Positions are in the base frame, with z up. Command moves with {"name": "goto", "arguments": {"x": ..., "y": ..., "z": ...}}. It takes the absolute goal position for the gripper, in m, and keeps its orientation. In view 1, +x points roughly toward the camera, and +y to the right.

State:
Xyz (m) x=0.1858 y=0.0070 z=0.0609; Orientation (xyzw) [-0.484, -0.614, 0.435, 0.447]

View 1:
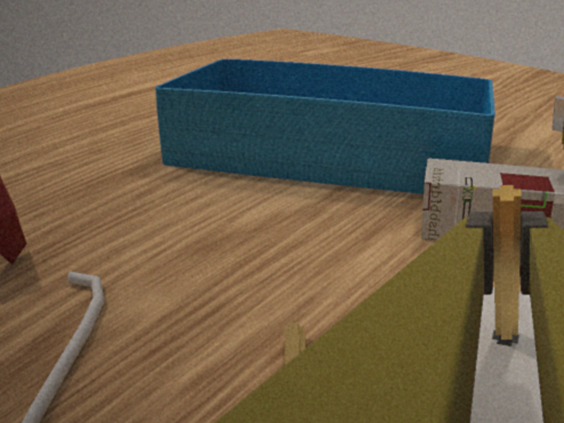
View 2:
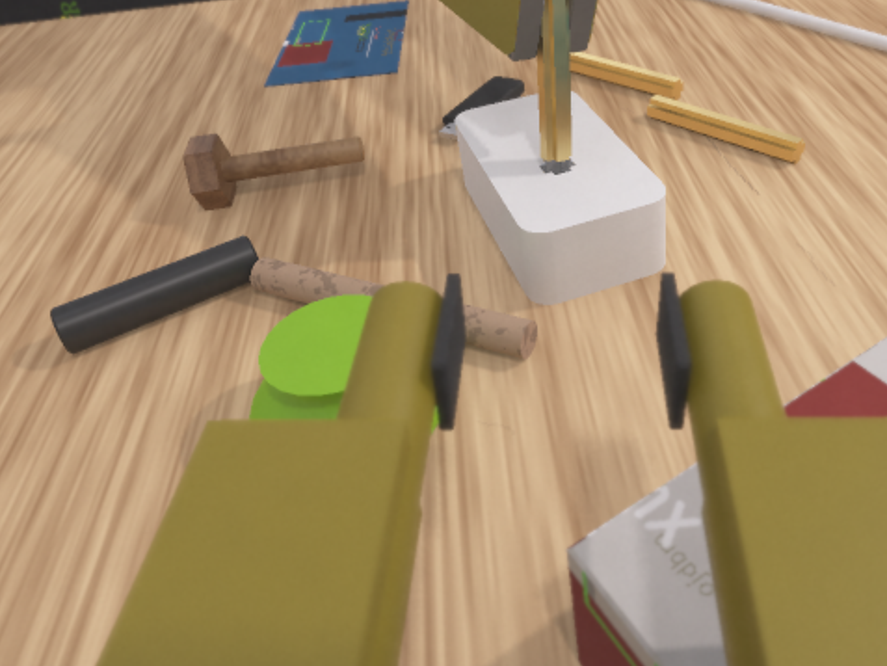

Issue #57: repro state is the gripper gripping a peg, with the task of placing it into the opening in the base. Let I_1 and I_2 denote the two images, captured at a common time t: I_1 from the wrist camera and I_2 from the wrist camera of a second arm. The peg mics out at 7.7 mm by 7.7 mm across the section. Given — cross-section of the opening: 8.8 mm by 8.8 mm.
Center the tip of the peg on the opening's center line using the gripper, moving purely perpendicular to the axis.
{"name": "goto", "arguments": {"x": 0.1857, "y": 0.0070, "z": 0.0609}}
